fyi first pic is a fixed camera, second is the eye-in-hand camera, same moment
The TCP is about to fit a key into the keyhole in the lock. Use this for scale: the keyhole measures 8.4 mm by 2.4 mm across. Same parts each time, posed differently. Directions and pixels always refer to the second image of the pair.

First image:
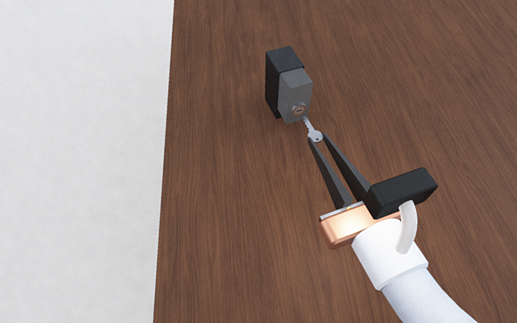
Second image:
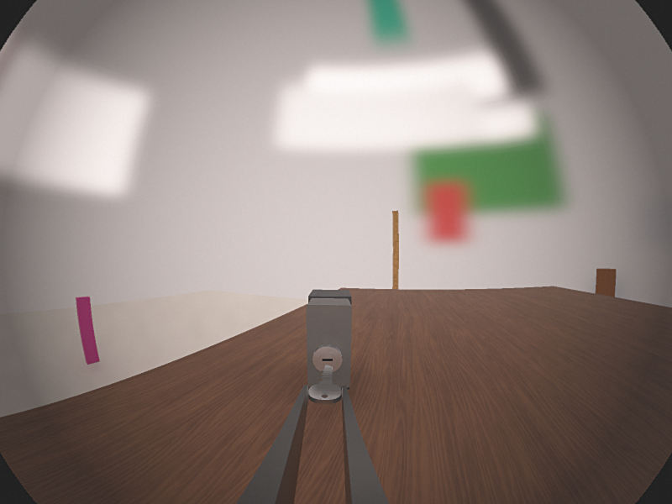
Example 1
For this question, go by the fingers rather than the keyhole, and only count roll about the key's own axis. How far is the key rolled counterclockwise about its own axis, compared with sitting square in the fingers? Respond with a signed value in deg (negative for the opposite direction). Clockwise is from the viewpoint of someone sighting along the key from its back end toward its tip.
0
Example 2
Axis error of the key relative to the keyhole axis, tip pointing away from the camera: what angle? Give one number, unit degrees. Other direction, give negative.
0
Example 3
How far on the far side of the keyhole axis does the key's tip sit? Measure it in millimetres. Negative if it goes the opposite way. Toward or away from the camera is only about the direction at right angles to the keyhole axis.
0
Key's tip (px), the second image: (326, 366)

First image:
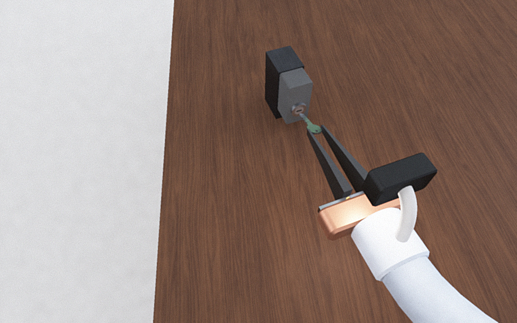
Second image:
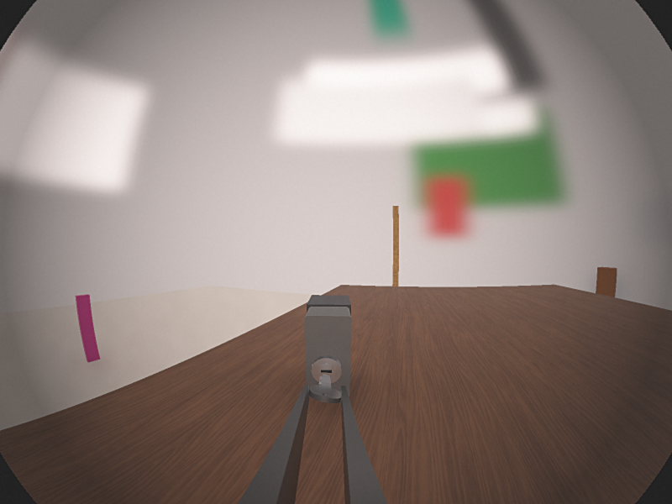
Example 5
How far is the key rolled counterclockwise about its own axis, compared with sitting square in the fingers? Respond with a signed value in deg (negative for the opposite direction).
-13
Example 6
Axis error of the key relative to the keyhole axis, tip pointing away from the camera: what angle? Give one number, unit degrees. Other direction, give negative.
+12
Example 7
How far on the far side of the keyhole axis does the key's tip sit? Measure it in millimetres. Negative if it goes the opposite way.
0
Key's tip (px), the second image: (324, 375)

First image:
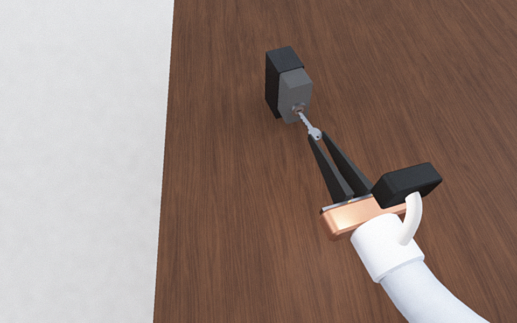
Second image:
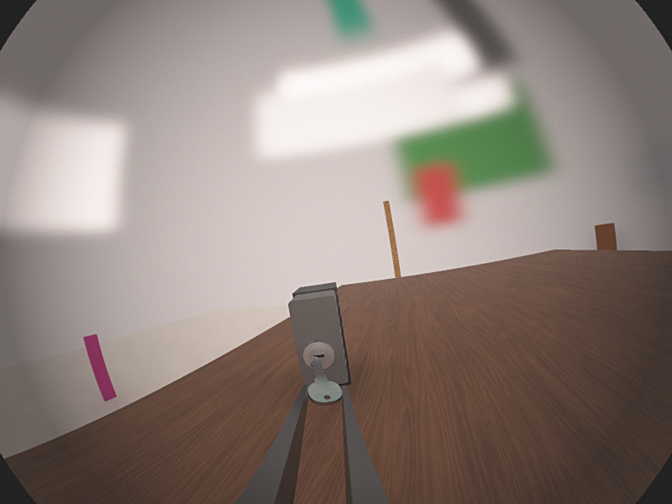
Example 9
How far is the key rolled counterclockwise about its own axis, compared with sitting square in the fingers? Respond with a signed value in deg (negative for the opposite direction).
-1
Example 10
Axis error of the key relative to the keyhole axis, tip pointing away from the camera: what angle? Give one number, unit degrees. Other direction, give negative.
-9
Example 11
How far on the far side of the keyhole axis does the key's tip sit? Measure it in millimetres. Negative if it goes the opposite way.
-1
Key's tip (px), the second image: (313, 357)
